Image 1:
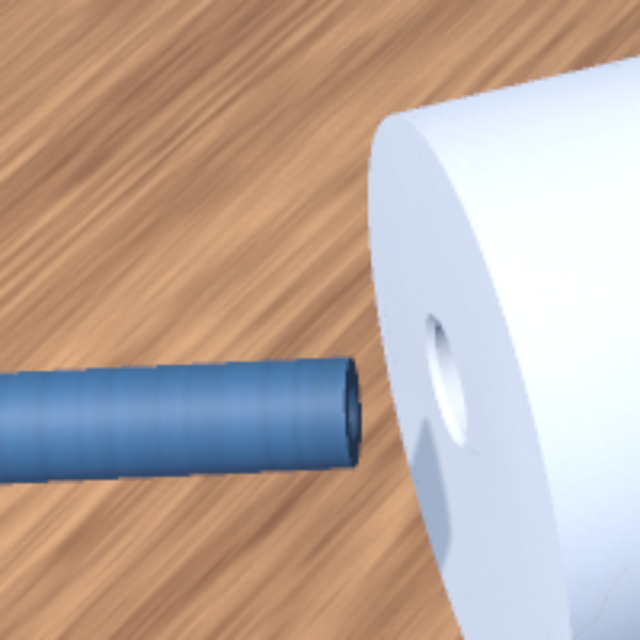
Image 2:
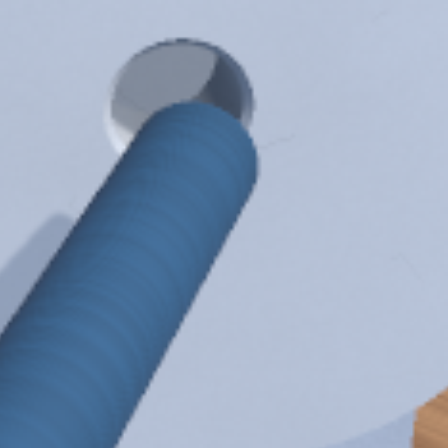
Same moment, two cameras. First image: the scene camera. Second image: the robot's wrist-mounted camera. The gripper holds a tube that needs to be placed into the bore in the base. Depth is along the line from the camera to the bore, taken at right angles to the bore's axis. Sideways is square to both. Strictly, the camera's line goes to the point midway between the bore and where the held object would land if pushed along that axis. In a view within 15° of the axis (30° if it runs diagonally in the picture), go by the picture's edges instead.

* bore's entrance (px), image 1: [446, 380]
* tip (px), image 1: [353, 412]
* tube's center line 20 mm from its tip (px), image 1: [159, 421]
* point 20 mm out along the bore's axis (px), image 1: [258, 428]
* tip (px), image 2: [195, 161]
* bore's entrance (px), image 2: [178, 109]
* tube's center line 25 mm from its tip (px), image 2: [128, 271]
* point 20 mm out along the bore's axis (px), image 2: [216, 194]
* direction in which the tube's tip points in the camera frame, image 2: [0.38, -0.31, 0.87]
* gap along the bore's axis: 10.1 mm
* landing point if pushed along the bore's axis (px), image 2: [176, 119]
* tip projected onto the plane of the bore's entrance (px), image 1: [446, 388]
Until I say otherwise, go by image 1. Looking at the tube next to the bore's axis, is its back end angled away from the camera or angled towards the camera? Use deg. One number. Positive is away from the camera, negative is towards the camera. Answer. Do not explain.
19
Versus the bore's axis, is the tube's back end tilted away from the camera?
yes
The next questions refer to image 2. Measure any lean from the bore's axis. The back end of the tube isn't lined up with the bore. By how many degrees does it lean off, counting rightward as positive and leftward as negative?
-20°
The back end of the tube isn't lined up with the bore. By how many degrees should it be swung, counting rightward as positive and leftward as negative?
+20°
